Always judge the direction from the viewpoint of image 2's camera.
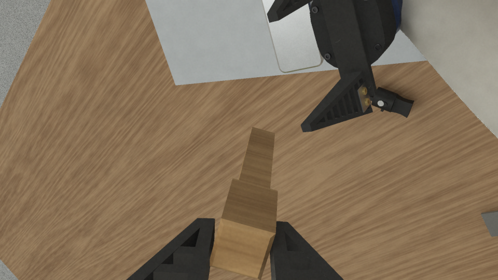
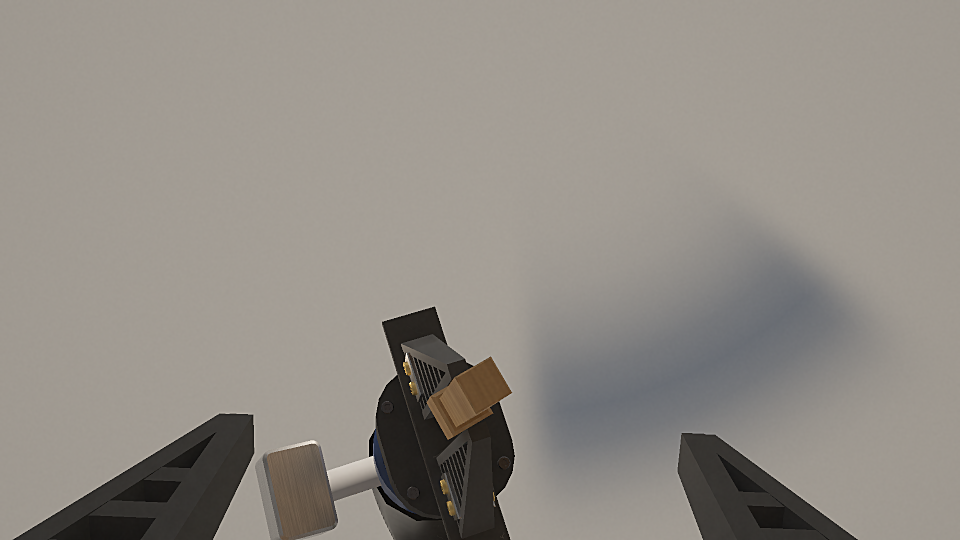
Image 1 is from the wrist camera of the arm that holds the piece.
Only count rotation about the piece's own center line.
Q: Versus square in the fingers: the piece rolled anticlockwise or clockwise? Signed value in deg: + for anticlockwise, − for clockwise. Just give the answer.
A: 13

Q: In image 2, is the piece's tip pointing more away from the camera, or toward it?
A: toward
